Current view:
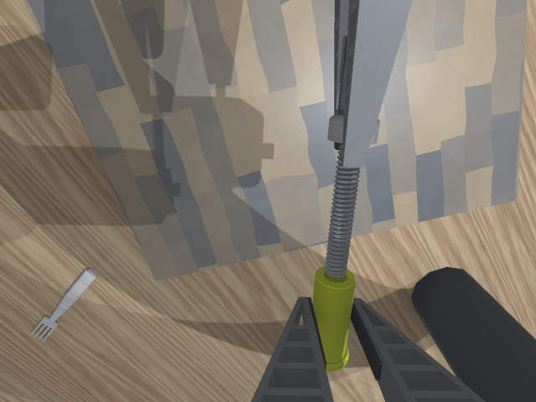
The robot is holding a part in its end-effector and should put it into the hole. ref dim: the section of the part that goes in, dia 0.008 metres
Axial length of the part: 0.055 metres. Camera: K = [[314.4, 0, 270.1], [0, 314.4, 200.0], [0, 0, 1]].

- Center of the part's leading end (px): [335, 272]
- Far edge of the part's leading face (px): [335, 266]
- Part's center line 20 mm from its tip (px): [341, 221]
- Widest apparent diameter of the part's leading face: 22 px
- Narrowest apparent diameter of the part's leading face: 11 px
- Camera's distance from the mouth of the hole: 11.9 cm
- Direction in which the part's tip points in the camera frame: [-0.04, 0.94, 0.34]
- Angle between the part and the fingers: 3°

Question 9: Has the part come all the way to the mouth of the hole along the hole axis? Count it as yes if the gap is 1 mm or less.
Yes
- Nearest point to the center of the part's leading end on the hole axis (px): [335, 274]
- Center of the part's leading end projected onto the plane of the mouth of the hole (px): [335, 273]

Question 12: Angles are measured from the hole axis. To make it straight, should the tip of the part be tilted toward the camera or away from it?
The tip should be tilted 2° away from the camera.

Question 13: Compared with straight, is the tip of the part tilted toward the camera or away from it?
The tip is tilted 2° toward the camera.

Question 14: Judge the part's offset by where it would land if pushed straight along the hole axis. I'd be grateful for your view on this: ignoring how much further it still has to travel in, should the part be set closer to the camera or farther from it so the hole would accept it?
closer

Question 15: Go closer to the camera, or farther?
Closer.
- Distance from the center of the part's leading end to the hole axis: 1 mm
